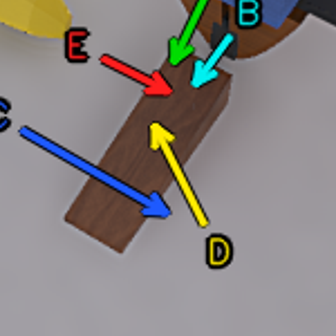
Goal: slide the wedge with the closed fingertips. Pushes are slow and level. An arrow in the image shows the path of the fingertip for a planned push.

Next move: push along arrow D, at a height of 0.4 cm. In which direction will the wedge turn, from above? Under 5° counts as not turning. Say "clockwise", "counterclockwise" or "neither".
clockwise
